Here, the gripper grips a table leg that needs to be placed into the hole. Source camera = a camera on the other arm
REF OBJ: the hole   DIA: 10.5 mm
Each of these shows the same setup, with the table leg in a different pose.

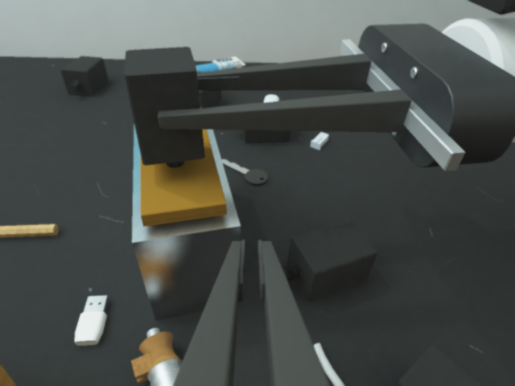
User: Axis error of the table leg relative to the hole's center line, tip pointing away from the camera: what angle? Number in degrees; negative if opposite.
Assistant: 0
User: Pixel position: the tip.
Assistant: [175, 162]

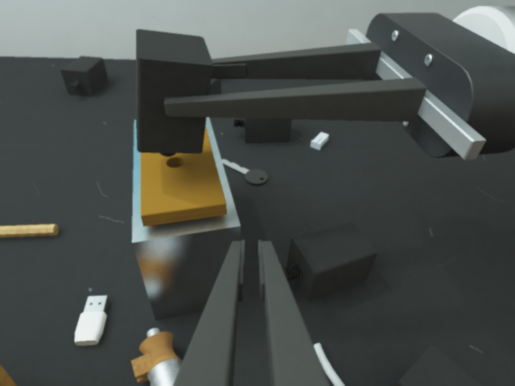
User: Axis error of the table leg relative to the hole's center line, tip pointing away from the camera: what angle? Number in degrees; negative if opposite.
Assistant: 4
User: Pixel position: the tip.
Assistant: [167, 151]

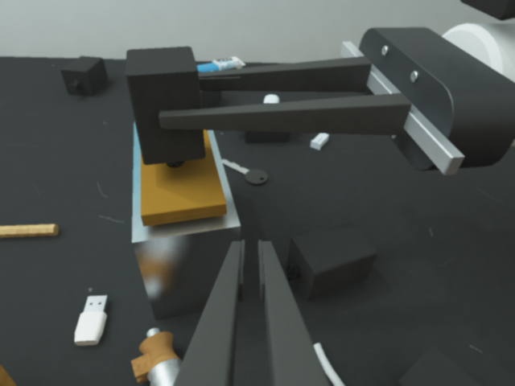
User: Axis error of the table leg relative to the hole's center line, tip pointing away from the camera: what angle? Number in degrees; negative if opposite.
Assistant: 0
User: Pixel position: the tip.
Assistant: [175, 161]

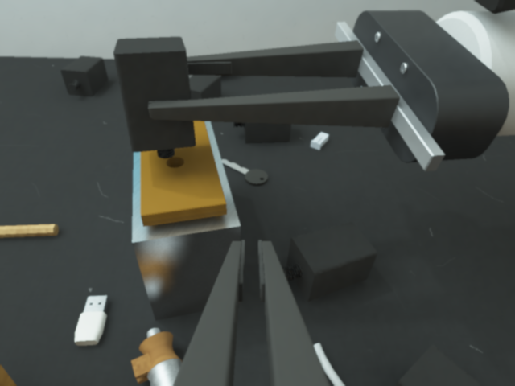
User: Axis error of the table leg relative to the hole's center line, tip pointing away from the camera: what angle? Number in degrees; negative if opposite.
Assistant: -7
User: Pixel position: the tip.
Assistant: [166, 154]

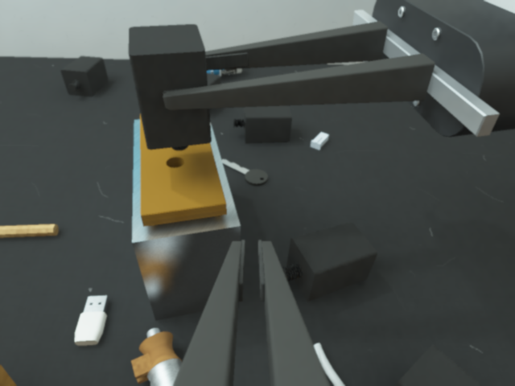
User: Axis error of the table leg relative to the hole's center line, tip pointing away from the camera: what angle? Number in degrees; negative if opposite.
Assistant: 3
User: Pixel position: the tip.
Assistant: [179, 145]

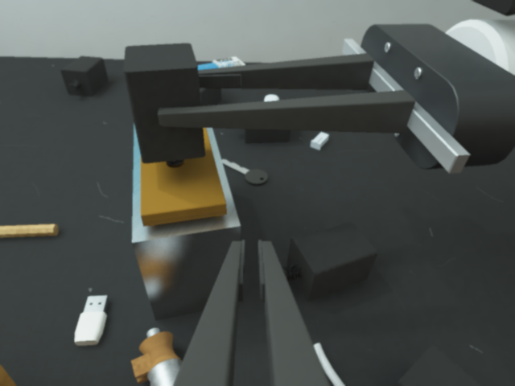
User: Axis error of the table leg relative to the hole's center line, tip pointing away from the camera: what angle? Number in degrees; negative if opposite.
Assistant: 0
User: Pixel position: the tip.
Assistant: [174, 160]

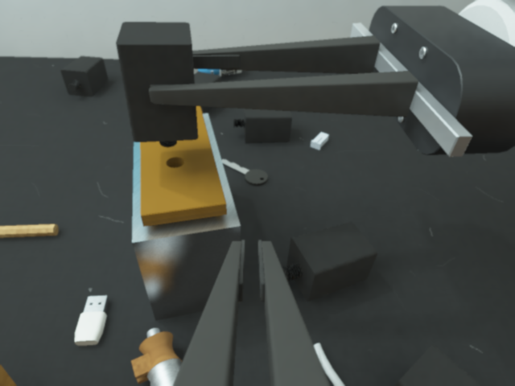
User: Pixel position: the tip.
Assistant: [168, 142]

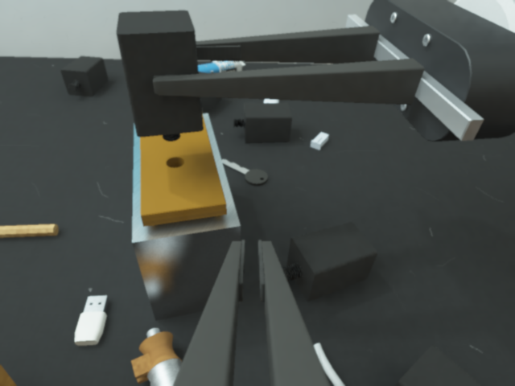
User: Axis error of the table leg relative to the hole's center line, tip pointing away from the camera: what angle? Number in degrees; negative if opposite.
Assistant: 0
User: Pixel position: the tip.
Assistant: [171, 136]
